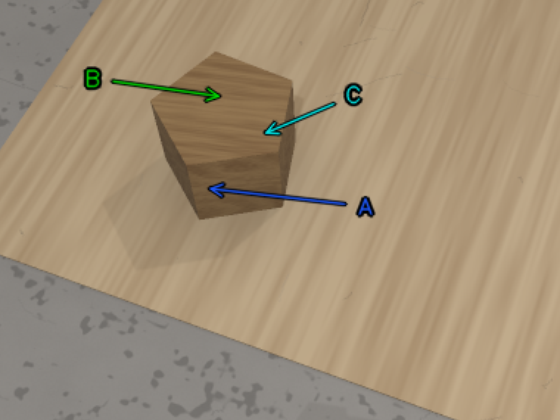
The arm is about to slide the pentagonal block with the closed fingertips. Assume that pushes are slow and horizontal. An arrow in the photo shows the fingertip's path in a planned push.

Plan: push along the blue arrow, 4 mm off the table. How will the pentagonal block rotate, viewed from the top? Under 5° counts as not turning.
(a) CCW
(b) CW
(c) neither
b

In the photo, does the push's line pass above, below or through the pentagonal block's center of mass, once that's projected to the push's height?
Below it

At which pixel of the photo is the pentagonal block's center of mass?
[229, 138]

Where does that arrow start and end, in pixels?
From [345, 204] to [210, 188]
